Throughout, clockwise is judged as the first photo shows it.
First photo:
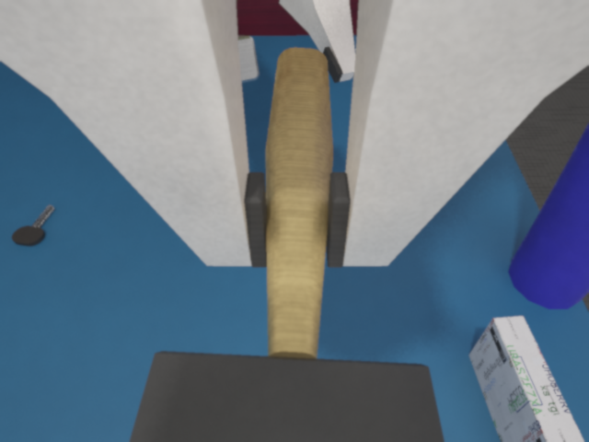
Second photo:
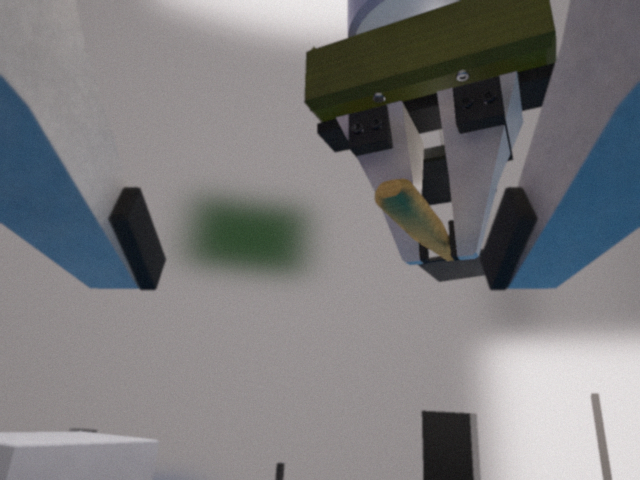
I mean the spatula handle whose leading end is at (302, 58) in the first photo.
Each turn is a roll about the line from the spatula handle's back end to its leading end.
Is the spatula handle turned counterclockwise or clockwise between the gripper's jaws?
clockwise
